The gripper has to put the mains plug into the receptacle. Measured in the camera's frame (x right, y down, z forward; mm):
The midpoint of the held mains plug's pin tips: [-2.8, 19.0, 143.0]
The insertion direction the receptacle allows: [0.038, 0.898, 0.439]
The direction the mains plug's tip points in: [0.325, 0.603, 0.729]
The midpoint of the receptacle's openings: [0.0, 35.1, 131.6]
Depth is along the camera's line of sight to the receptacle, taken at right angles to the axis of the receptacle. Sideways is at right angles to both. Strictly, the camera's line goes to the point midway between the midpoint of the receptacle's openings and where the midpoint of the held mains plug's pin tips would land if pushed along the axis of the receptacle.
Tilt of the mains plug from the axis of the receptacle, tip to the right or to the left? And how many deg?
Right, 18 deg
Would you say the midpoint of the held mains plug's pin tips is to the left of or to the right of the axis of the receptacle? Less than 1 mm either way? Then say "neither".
Left
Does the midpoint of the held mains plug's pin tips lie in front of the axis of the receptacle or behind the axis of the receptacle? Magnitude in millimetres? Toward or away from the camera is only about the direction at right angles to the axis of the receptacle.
Behind, 17.4 mm
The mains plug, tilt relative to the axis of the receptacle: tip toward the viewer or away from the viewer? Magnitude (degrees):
Away, 23 deg
